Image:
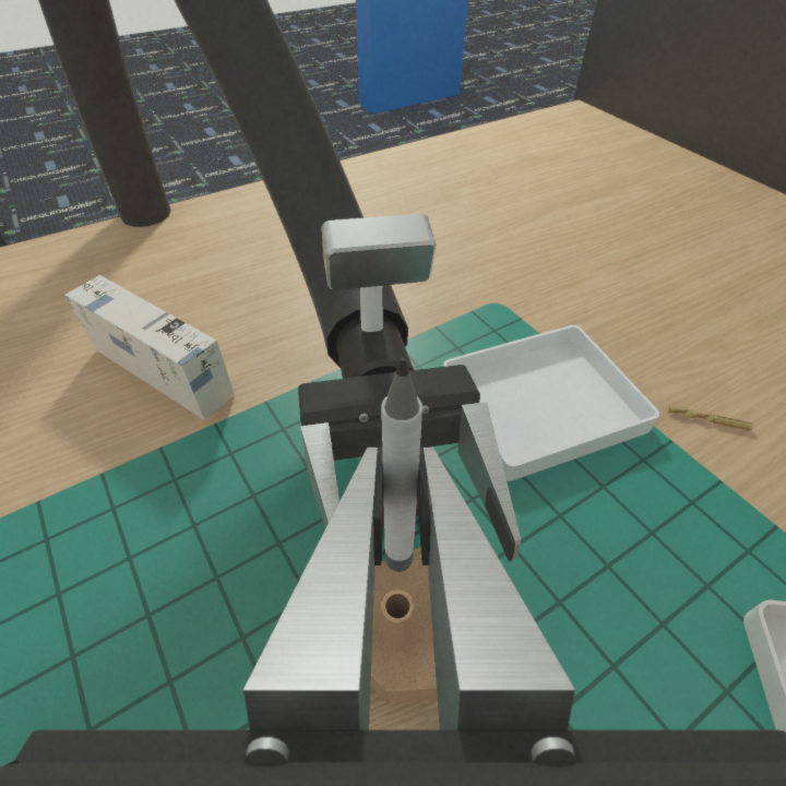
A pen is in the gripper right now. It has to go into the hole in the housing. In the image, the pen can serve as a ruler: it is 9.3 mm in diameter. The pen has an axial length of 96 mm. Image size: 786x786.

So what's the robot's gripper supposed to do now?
It's lined up and straight, so slide it straight in.
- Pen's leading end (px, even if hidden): (398, 559)
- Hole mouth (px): (397, 605)
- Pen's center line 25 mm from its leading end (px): (399, 524)
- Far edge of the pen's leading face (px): (399, 549)
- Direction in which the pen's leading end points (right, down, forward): [0.00, 0.67, 0.75]
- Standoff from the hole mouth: 42.7 mm
